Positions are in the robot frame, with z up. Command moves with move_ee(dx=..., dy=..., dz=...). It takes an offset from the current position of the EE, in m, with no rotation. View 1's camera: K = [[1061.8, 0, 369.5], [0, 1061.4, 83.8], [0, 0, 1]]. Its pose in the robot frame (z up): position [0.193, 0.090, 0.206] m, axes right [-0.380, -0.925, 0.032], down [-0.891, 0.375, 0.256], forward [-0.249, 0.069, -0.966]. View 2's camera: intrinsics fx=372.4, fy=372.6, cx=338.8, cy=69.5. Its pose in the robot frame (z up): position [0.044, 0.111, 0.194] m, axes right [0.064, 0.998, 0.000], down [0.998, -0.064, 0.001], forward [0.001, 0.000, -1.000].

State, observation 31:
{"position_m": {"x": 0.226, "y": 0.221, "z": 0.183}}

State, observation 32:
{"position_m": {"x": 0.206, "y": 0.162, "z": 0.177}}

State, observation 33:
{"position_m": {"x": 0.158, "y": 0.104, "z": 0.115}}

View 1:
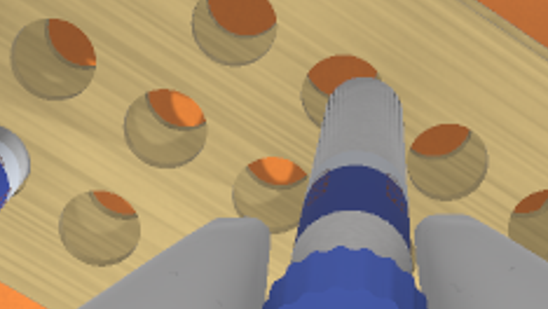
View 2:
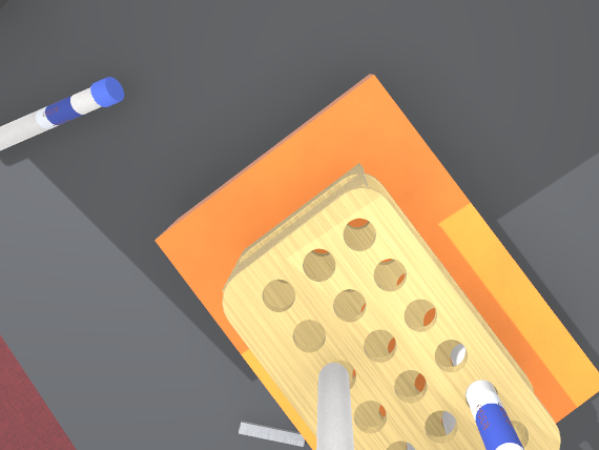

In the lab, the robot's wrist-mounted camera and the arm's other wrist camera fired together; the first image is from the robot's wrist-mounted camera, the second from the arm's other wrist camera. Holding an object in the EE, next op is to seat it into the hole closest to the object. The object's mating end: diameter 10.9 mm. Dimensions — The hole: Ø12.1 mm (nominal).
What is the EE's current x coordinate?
0.158 m
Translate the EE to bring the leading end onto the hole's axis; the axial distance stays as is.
move_ee(dx=0.003, dy=0.002, dz=0.000)
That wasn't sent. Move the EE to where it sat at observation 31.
move_ee(dx=0.068, dy=0.117, dz=0.068)
